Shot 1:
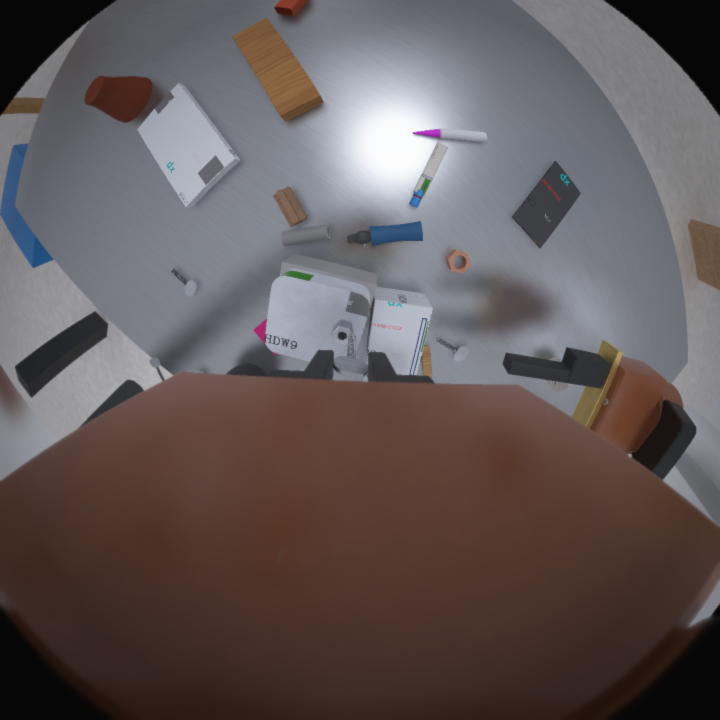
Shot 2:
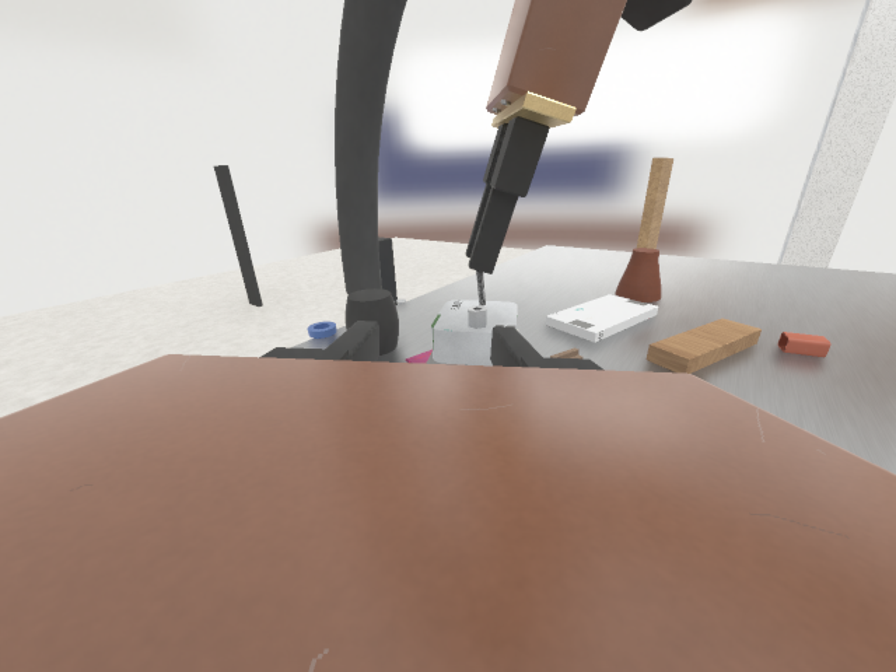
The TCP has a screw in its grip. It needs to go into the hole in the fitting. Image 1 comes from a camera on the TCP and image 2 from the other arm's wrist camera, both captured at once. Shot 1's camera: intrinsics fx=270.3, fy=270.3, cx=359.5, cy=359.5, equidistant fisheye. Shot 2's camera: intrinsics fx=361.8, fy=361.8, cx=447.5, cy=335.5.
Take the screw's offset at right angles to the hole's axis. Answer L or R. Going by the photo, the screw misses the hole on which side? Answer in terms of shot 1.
R
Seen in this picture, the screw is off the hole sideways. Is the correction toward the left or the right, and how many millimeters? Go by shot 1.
Toward the left, 6.3 mm
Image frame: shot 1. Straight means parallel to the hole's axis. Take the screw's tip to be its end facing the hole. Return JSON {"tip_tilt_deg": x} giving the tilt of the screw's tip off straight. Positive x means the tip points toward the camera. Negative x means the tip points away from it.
{"tip_tilt_deg": 5.2}
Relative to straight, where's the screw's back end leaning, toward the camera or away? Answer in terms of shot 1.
It's leaning away from the camera.
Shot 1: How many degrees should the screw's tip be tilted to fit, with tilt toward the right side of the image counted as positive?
3.5°
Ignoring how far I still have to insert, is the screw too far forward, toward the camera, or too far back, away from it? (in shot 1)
It's too far forward.
